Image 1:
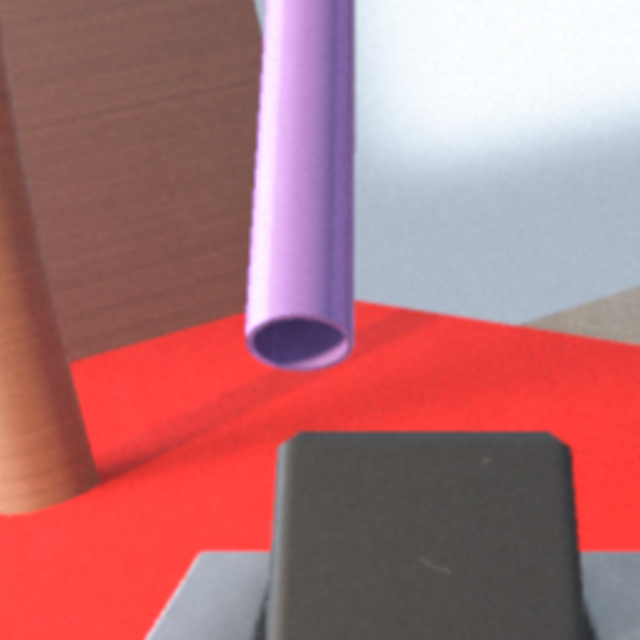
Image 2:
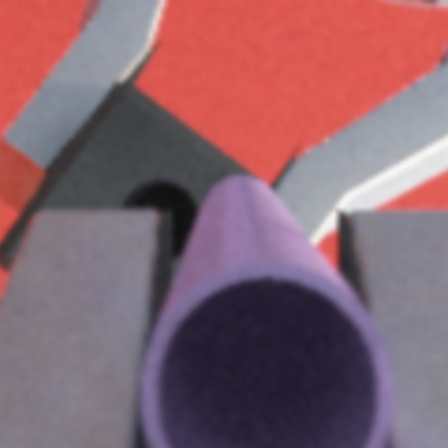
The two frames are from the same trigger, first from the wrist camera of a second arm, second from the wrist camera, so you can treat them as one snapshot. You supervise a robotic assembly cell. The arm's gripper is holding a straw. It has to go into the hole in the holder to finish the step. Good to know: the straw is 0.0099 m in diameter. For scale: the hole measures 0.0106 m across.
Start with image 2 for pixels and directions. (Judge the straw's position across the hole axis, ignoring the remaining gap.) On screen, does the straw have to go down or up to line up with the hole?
Down
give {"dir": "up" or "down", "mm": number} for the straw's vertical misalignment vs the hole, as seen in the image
{"dir": "up", "mm": 1}
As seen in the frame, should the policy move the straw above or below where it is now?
Below
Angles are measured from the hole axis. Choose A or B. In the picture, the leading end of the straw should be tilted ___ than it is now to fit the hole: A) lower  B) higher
A
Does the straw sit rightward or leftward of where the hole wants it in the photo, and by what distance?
Rightward, 11 mm
